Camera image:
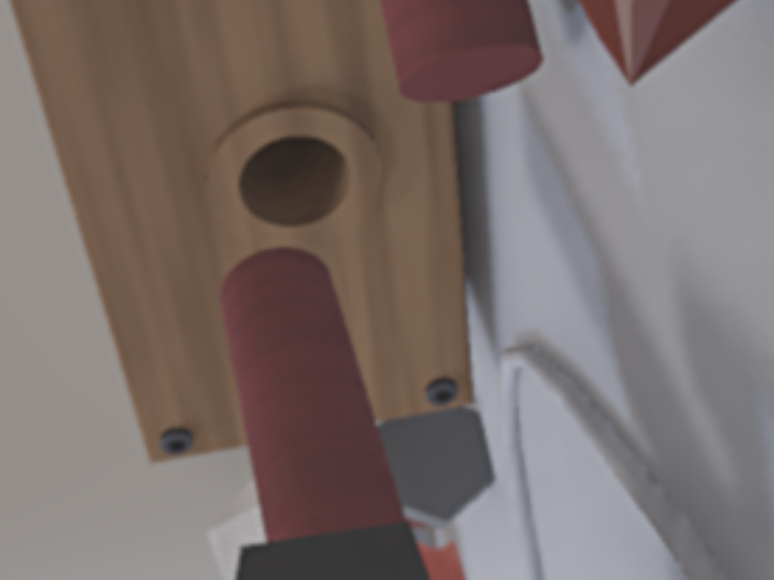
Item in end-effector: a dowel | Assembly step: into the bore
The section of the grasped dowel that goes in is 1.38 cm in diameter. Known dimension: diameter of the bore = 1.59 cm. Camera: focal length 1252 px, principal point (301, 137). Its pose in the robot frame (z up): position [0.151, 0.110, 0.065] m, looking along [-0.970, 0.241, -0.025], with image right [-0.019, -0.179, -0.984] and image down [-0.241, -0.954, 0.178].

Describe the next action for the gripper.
Swing the dowel's back end 3° to the left, pivoting on its tip. Move the dowel 5 mm to the right and 4 mm further from the camera. Then guide it straight in.
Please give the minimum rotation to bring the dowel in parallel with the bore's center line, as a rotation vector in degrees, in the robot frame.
[-2, -2, 0]
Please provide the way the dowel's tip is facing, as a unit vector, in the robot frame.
[-0.66, 0.75, 0.06]
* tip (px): (276, 291)
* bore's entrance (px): (294, 182)
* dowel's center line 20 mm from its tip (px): (306, 411)
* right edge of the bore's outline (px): (350, 172)
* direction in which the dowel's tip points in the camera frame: [-0.18, -0.55, 0.82]
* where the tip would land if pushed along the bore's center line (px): (256, 165)
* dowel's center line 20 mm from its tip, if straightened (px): (296, 413)
